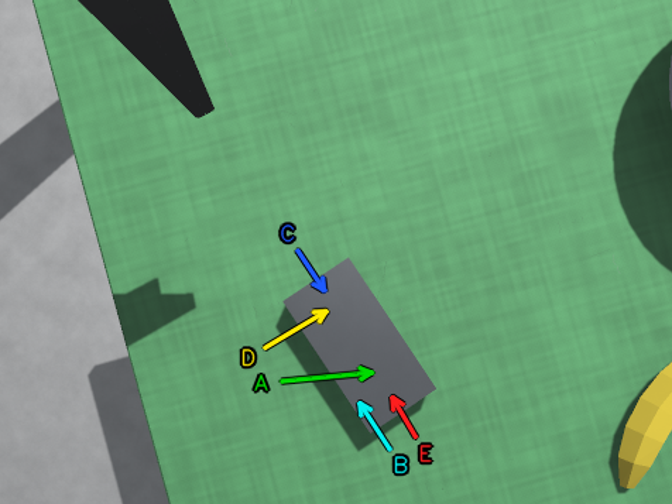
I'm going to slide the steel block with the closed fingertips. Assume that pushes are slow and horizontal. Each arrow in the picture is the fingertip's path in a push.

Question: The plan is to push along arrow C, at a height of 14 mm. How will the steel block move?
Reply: It slides along with almost no turn.

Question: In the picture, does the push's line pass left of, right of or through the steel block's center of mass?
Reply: Through it

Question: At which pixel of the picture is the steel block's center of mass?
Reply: [359, 342]

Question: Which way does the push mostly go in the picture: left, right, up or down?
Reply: down

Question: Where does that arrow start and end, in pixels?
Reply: From [297, 250] to [324, 290]
